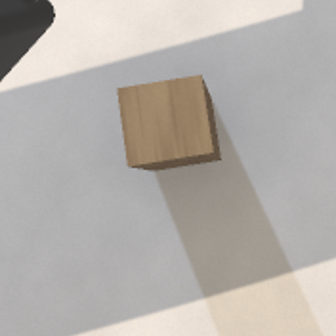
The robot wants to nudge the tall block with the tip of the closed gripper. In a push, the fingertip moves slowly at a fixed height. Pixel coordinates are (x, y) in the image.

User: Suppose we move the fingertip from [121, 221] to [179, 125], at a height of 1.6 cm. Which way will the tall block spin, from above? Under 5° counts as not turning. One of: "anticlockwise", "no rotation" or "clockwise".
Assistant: clockwise
